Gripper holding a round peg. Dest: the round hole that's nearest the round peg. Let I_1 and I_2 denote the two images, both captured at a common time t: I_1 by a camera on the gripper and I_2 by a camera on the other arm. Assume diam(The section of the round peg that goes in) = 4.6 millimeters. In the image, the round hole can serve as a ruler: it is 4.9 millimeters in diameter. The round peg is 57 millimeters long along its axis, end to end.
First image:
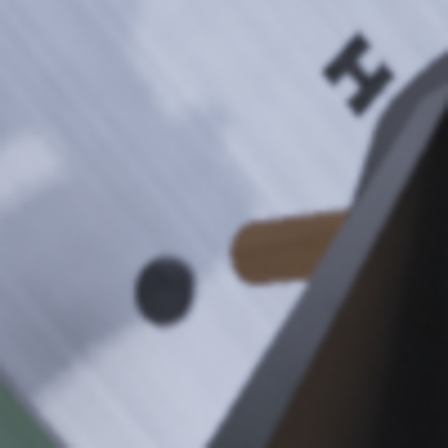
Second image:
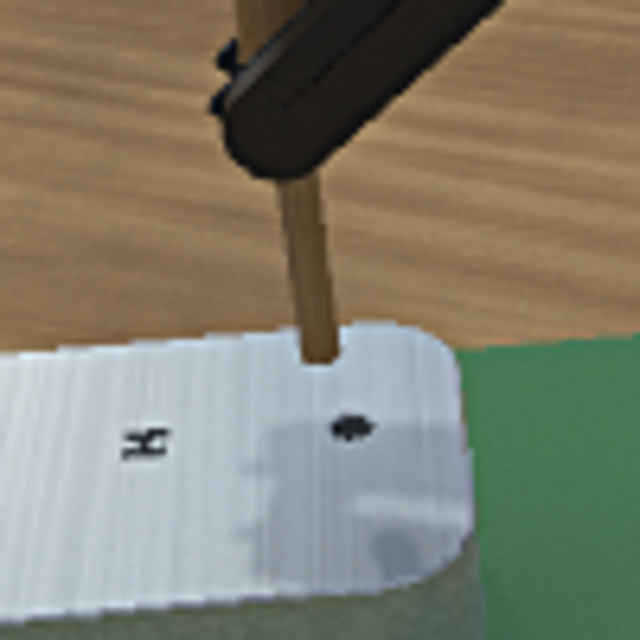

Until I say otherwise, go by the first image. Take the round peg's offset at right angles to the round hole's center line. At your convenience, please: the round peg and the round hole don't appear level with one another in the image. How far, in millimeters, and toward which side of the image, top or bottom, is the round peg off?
Toward the top, 1.5 mm

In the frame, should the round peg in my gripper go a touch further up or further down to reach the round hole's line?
down

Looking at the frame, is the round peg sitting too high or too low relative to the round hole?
Too high

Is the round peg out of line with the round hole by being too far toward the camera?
No
